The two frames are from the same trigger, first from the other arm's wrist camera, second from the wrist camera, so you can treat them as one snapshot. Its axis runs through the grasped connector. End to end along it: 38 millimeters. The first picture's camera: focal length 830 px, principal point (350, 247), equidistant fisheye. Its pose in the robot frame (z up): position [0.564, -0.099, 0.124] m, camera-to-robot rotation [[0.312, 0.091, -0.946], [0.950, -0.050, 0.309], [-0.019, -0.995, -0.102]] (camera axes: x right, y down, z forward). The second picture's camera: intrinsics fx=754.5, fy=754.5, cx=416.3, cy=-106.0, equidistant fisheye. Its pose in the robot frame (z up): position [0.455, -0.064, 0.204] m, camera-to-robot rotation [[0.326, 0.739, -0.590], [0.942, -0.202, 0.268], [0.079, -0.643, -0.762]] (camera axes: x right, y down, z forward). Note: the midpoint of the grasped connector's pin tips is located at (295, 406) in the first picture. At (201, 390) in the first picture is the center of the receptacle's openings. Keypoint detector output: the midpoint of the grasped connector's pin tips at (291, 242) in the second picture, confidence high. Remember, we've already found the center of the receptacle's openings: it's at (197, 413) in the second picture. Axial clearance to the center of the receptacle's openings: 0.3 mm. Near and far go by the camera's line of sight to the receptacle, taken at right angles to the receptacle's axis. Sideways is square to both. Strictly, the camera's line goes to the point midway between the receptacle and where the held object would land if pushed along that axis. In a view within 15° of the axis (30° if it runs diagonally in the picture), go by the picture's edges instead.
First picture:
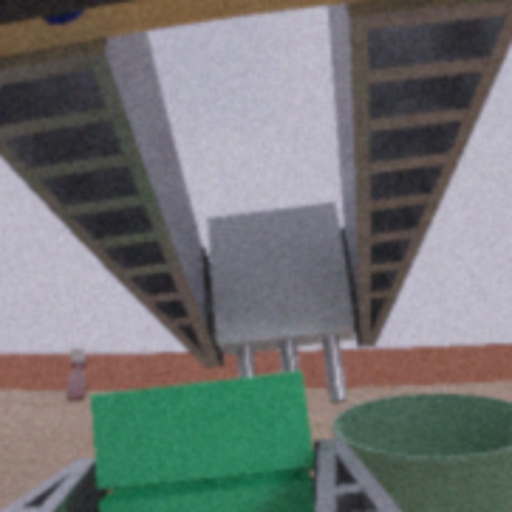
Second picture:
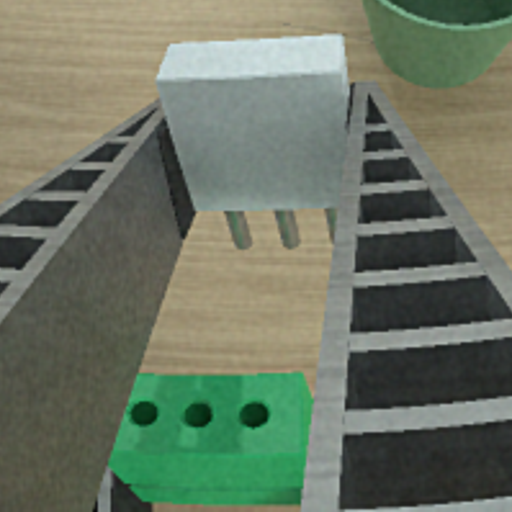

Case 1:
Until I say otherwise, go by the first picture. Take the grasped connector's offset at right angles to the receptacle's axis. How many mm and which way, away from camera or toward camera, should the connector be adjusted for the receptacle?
30.7 mm toward the camera.

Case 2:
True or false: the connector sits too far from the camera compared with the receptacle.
True

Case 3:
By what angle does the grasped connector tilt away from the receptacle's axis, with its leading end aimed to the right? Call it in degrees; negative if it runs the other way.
-1

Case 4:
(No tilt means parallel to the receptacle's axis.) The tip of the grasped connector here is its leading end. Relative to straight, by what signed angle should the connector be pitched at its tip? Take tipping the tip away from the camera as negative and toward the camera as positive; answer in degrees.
-3°

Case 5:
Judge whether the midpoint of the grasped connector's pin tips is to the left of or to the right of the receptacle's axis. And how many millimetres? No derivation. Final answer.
14.7 mm right

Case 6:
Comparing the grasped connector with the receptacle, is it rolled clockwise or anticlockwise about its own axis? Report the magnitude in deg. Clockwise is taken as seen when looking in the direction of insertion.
2 deg clockwise

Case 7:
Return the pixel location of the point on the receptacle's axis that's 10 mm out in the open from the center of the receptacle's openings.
(194, 323)

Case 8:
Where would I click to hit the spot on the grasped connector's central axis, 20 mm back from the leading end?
(282, 303)

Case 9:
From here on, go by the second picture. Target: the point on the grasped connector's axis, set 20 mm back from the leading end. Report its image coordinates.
(270, 154)

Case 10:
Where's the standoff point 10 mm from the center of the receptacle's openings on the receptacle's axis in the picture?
(176, 381)

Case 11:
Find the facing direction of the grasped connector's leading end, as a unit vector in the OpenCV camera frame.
[0.05, 0.92, 0.39]

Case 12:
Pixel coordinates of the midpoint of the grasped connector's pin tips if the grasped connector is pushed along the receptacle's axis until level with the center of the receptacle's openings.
(291, 243)

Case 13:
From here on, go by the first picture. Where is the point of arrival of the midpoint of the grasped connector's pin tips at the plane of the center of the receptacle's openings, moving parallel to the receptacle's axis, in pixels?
(295, 408)
